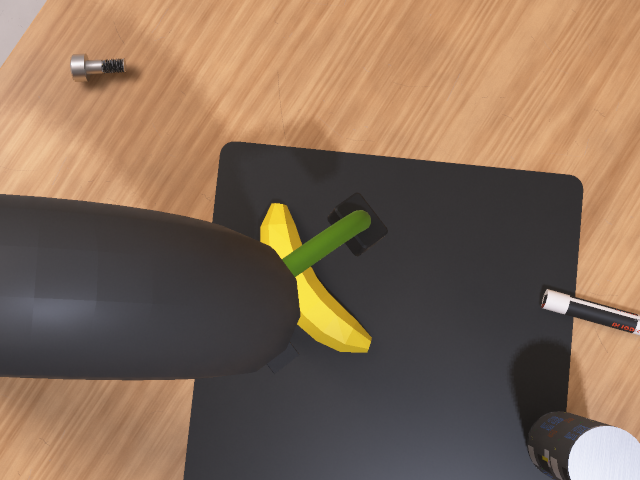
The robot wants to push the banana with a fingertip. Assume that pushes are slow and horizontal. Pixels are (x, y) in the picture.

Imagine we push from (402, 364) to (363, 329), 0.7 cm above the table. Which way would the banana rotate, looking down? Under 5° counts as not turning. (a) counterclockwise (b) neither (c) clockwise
b
